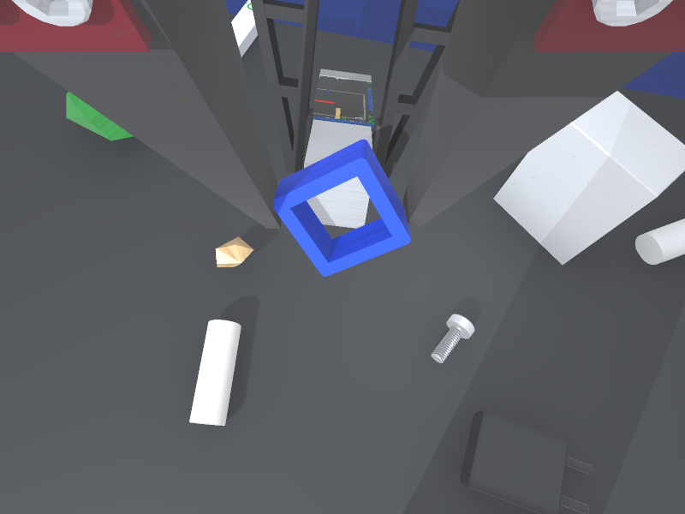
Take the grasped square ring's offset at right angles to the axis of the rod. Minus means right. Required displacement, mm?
3 mm
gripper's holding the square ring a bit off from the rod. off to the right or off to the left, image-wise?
to the right
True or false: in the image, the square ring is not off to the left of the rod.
True
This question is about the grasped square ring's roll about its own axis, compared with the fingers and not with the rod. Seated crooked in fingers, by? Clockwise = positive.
-29°
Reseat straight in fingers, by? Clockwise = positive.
+29°
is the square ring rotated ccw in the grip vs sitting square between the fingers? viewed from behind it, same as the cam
yes
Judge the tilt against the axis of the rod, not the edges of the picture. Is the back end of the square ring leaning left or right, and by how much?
Left, 3°
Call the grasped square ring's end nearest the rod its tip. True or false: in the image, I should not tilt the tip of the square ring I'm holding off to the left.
False
